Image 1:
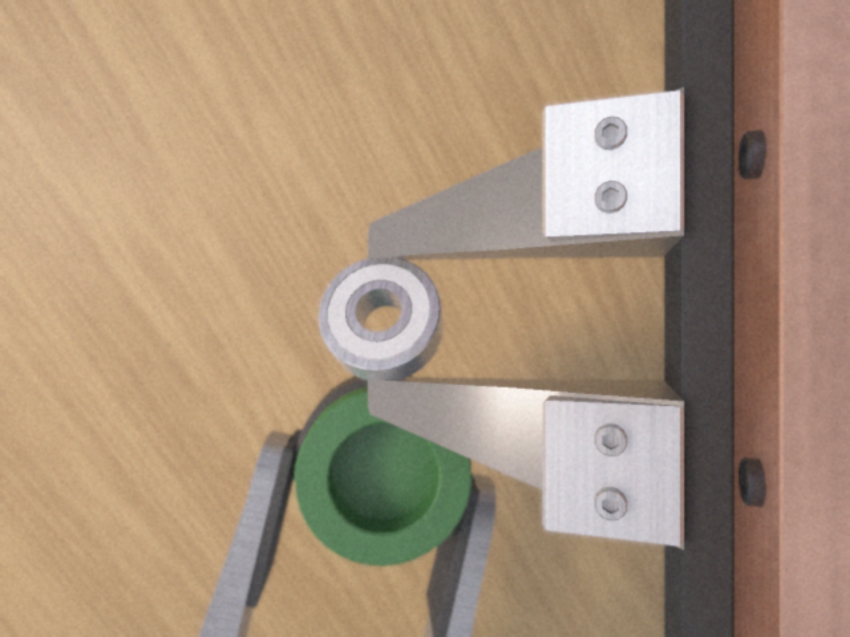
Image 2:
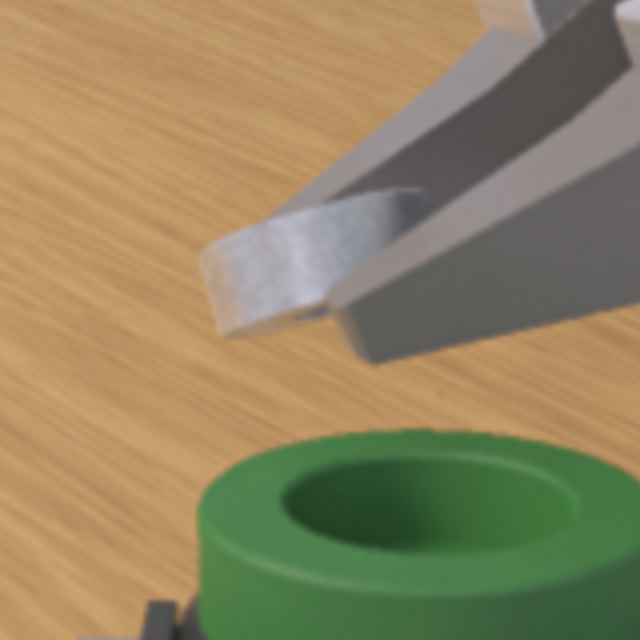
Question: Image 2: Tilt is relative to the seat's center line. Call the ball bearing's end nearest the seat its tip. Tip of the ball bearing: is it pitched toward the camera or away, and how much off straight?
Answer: Toward, 19.3°
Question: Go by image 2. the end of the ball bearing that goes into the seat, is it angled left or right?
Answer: right
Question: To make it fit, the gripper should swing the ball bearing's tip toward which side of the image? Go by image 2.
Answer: Left
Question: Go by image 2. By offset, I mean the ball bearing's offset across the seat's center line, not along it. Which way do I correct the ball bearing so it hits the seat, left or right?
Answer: right
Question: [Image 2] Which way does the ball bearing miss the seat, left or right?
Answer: left
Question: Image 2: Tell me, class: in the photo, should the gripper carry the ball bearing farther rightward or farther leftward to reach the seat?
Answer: It should carry it farther rightward.
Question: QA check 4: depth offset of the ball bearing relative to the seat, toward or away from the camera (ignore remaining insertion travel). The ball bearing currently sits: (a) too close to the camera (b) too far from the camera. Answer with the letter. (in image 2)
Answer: b
